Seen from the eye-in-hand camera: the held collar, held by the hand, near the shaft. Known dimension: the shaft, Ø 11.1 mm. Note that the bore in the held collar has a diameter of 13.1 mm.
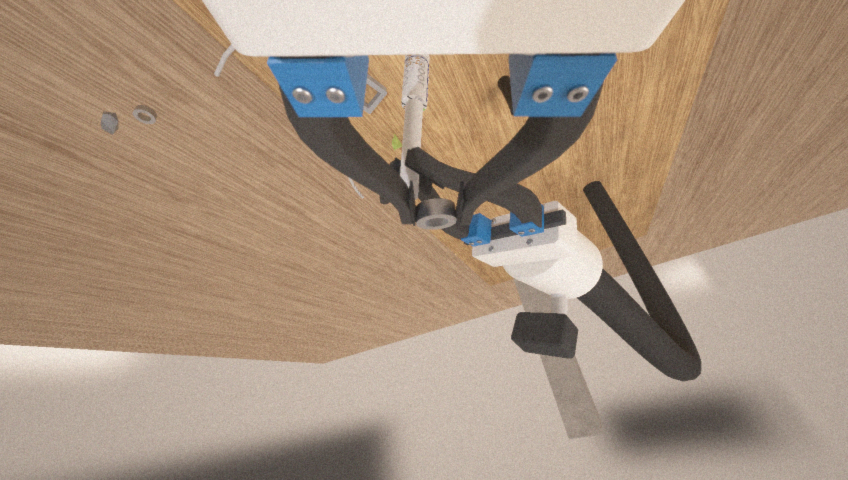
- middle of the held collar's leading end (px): [435, 206]
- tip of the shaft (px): [408, 196]
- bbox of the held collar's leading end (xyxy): [415, 197, 455, 214]
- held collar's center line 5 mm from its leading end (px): [435, 215]
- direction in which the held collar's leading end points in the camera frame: [-0.07, -0.95, 0.30]
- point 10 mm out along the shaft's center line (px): [407, 213]
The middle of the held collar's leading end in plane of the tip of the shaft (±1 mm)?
no
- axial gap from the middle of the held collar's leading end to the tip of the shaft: 6.3 mm
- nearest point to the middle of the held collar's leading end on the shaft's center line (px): [407, 207]
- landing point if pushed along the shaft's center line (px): [435, 196]
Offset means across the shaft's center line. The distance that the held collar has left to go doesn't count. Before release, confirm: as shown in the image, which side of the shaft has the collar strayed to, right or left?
Right
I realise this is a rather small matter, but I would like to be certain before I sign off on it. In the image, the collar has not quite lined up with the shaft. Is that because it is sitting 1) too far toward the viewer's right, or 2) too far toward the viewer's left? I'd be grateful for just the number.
1
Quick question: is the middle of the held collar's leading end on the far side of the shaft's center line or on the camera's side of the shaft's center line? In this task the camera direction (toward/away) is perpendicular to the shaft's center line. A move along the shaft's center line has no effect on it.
camera's side
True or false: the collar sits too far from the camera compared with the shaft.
False
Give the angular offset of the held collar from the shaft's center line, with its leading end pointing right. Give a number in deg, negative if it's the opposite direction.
-7
